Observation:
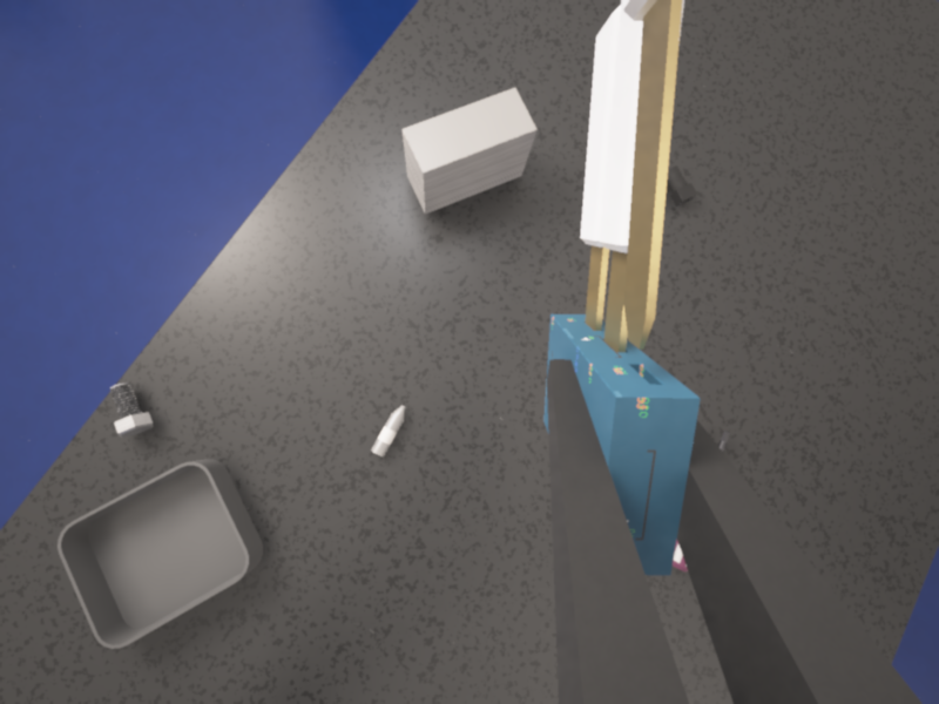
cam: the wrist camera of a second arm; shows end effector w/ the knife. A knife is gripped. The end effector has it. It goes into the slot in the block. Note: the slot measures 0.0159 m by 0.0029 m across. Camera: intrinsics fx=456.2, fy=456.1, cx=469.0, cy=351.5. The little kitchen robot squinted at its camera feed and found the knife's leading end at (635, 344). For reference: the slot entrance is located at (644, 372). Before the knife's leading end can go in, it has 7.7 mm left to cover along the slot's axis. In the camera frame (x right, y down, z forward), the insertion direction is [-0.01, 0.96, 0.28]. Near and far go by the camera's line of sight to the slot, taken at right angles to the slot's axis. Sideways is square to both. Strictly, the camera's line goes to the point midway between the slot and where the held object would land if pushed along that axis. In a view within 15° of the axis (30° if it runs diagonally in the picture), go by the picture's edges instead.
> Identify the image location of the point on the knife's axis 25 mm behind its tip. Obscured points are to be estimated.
(644, 234)
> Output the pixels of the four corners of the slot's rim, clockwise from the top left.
(628, 362), (639, 362), (663, 384), (651, 383)
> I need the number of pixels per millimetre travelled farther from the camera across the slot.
1.2
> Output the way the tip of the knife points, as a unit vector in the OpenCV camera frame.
[0.03, 0.96, 0.28]
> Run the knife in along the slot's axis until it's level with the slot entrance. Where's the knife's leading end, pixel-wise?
(632, 375)
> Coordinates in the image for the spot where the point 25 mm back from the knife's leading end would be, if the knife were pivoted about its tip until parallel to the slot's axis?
(648, 234)
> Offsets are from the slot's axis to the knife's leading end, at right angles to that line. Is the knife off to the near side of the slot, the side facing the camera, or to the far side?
near
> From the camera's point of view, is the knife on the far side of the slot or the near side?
The near side
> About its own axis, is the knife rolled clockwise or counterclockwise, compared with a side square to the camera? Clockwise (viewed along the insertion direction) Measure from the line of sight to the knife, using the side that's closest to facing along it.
counterclockwise
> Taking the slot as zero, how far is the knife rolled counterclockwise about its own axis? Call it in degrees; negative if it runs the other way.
0
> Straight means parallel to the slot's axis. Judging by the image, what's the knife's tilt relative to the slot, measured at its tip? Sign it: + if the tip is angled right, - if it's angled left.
2°
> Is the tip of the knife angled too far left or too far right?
Too far right
